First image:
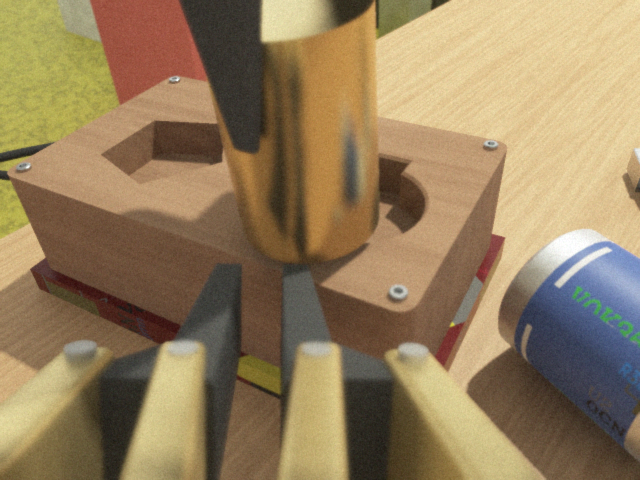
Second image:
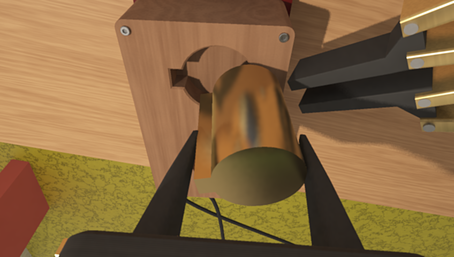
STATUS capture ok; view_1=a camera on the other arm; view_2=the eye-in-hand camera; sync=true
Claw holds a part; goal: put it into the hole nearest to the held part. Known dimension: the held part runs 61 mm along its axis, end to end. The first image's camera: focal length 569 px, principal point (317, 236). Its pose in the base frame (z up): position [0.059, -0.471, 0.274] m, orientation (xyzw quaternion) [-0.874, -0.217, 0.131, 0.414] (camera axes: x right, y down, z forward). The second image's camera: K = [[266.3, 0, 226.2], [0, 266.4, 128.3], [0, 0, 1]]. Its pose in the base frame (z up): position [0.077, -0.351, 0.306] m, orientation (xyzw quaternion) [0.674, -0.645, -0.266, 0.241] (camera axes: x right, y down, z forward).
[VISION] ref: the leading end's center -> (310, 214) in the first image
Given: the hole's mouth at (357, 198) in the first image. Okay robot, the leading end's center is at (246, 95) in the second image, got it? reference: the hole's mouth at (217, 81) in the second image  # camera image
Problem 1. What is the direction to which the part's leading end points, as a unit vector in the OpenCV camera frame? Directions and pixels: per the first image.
[0.09, 0.74, 0.67]
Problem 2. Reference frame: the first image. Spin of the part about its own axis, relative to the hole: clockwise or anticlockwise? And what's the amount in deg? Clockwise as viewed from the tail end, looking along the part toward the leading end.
Anticlockwise, 10°
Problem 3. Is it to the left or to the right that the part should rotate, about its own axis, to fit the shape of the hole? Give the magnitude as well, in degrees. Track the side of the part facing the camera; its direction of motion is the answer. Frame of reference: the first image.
Left, 10°
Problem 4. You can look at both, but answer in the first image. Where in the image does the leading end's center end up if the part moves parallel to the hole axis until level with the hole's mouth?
(311, 223)
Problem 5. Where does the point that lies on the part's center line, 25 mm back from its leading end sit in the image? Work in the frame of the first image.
(301, 141)
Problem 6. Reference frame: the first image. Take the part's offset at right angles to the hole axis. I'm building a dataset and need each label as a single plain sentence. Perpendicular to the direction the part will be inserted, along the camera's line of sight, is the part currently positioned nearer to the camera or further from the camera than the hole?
It is positioned nearer to the camera.
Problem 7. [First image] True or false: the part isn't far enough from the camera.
True
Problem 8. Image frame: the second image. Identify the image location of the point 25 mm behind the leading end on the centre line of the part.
(250, 123)
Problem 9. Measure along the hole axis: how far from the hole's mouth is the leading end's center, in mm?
3 mm
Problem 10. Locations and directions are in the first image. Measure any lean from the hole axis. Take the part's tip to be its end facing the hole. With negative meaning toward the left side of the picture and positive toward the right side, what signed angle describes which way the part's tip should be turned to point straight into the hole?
-2°
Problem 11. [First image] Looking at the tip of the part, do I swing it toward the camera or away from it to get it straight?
Toward
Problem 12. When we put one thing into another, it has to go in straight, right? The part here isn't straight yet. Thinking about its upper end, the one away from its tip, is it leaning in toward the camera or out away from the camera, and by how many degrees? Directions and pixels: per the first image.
In toward the camera, 4 degrees.
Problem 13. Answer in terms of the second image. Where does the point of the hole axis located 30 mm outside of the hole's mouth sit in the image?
(213, 113)
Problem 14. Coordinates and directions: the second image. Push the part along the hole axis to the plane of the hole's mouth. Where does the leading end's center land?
(246, 92)
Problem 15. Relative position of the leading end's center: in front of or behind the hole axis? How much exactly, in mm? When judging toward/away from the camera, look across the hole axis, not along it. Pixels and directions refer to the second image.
Behind, 7 mm
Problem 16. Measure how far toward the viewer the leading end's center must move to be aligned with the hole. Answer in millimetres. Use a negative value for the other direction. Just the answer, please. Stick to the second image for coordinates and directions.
7
